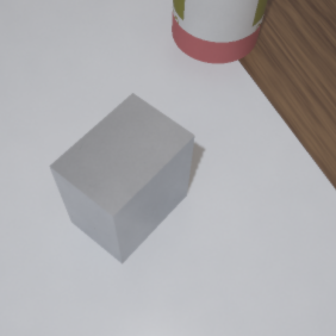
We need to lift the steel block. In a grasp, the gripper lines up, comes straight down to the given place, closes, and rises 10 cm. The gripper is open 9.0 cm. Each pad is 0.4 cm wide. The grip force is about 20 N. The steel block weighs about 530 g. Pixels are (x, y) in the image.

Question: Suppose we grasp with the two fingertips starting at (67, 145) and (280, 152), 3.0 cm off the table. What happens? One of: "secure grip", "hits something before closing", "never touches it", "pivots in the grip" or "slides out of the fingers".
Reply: slides out of the fingers
